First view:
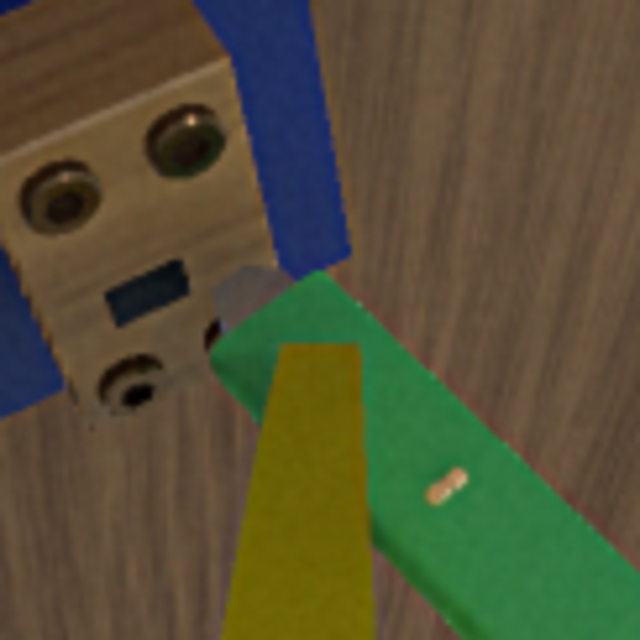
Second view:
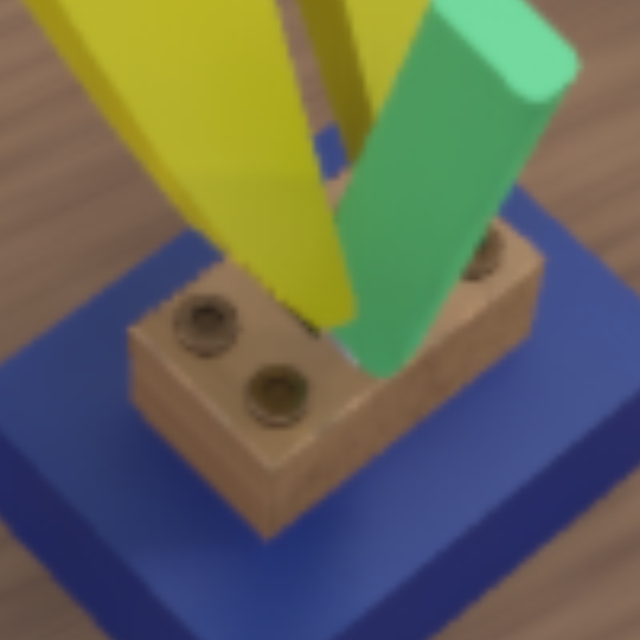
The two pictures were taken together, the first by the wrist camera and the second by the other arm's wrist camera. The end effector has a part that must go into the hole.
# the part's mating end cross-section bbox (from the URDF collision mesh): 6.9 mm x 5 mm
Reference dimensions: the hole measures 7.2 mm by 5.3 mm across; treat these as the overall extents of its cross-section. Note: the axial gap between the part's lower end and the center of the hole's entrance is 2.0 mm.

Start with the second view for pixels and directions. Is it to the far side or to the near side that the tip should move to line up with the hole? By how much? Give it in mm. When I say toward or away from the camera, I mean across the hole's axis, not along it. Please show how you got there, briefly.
The second view: tip at (347, 341), hole at (310, 299)
The first view: tip at (231, 284), hole at (148, 292)
Let g be the gap along the axis, d the offset away from the second view's camera, and s the offset to the right in the second view
s ≈ 4.0 mm
In the second view it looks -3.7 mm out along the axis: 0.52 g + 0.86 d - 0.01 s = -3.7
In the first view it looks 2.8 mm out along the axis: 0.78 g - 0.5 d - 0.38 s = 2.8
Solving: g = 2.0 mm, d = -5.5 mm
So: Far side, 5.5 mm
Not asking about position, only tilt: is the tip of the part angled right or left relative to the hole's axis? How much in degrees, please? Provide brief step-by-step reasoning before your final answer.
Tip at (347, 341)
50 mm back along its center line: (457, 124)
If it were straight, that would be at (381, 38)
The difference has a component of 83.9 px right
At about 12.14 px/mm, that's 83.9 / 12.14 = 6.9 mm
Its rear end leans asin(6.9 / 50) = 8° that way, so its tip points left
So: Left, 8°
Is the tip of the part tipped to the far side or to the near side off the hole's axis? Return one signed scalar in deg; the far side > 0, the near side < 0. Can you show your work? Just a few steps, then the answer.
Tip at (347, 341)
50 mm back along its center line: (457, 124)
If it were straight, that would be at (381, 38)
The difference has a component of 71.3 px to the near side
At about 9.9 px/mm, that's 71.3 / 9.9 = 7.2 mm
Its rear end leans asin(7.2 / 50) = 8° that way, so its tip points to the far side
So: 8
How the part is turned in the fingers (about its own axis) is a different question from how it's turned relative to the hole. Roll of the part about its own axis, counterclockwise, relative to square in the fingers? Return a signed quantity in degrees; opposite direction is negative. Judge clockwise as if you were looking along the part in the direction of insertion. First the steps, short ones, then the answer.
Across its tip, its midline runs from (335, 328) to (359, 354)
Square in the fingers, that would run from (337, 327) to (357, 355)
So it's rolled about 8° counterclockwise
So: 8
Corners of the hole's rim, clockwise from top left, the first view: (102, 291), (181, 255), (192, 293), (116, 329)
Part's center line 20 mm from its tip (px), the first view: (379, 434)
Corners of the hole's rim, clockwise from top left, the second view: (266, 291), (305, 261), (354, 308), (315, 338)
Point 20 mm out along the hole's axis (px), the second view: (320, 189)
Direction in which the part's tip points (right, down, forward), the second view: [-0.15, 0.36, 0.92]
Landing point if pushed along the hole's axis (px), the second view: (346, 351)
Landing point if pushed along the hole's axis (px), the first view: (222, 269)
